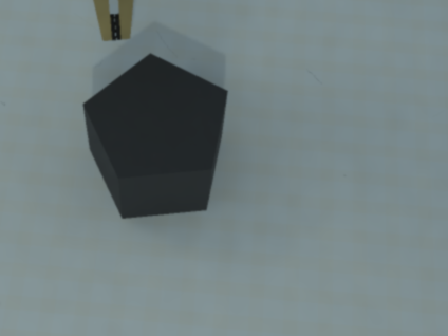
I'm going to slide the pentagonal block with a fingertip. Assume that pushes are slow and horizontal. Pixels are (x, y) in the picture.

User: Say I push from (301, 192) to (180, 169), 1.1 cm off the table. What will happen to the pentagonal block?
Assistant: It slides, and turns clockwise by about 10° (seen from above).
